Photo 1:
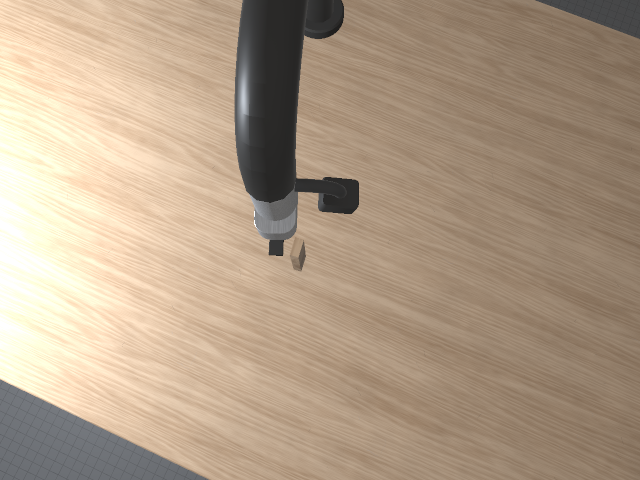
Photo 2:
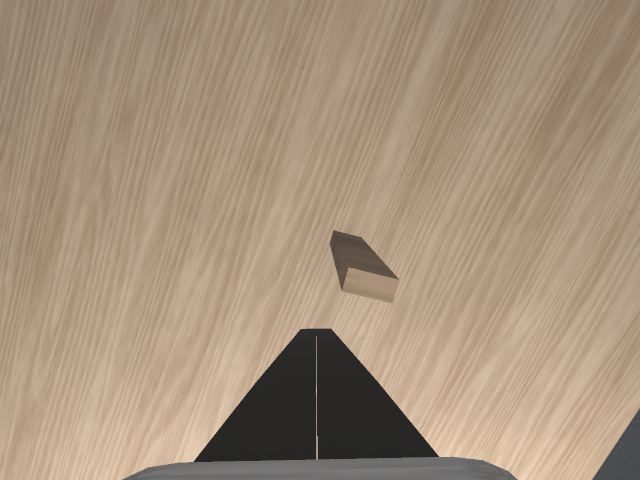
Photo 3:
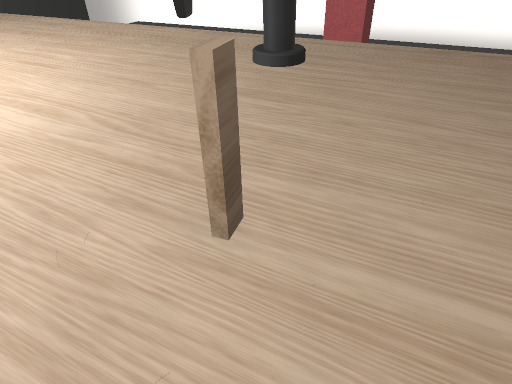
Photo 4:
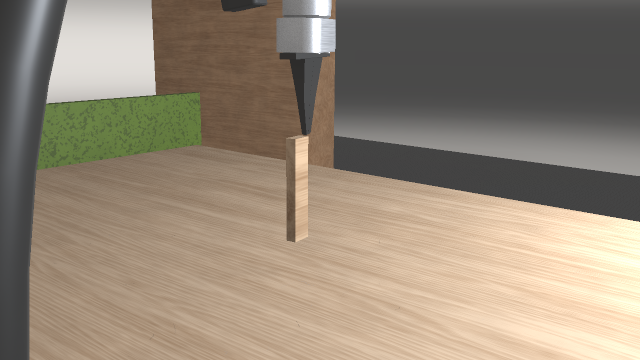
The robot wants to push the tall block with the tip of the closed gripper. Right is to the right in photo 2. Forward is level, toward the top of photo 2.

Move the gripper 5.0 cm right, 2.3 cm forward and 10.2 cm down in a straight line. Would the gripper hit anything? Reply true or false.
true
